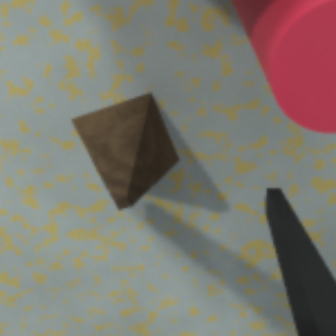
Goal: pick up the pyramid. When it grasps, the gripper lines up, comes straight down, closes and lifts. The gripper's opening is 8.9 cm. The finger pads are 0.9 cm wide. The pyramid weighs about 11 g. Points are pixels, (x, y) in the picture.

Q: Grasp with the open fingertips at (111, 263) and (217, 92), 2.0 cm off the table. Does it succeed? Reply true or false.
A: false
